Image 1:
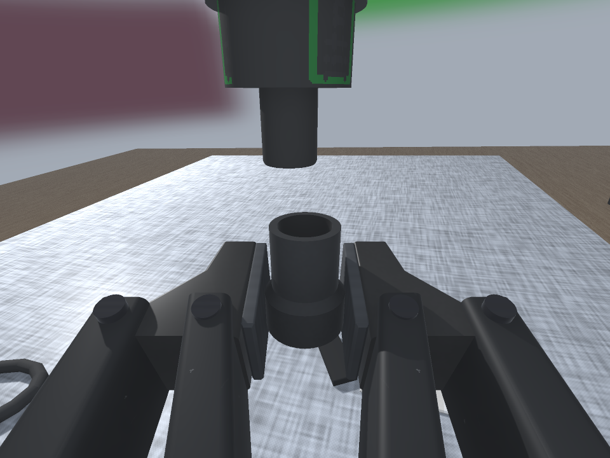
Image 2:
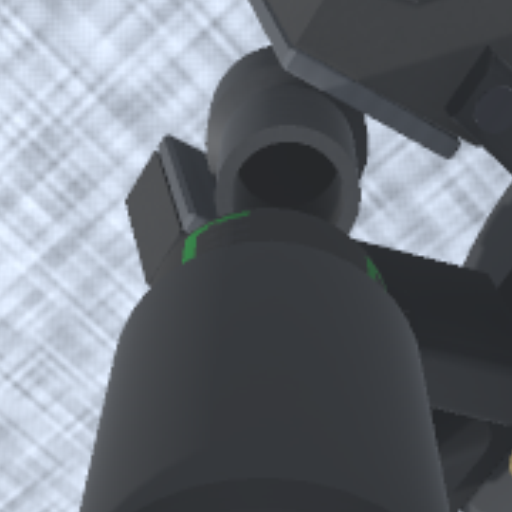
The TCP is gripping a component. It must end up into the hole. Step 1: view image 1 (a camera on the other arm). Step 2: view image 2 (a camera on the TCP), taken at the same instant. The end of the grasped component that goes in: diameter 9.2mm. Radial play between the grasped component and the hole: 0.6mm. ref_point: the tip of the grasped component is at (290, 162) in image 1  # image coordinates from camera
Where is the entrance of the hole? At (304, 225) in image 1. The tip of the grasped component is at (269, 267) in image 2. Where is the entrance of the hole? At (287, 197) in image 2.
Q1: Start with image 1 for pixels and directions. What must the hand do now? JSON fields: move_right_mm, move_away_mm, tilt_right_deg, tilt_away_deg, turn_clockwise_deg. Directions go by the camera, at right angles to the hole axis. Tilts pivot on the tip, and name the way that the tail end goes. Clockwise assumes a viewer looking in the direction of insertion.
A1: {"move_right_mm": 2.5, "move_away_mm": -0.4, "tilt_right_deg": 0, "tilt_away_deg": 0, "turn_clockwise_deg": 0}
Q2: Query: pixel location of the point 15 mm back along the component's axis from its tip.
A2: (288, 63)
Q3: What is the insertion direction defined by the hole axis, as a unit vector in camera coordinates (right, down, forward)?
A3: [0.00, 0.91, 0.41]
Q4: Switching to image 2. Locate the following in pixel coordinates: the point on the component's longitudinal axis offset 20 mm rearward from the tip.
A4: (267, 375)
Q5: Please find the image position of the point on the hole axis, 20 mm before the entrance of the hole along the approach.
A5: (289, 286)
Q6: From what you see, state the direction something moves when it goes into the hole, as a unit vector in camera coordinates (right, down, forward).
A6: [0.00, -0.54, 0.84]
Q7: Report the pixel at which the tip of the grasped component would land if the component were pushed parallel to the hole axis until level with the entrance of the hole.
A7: (269, 218)
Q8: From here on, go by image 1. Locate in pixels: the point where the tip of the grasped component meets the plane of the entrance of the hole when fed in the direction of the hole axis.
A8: (291, 224)
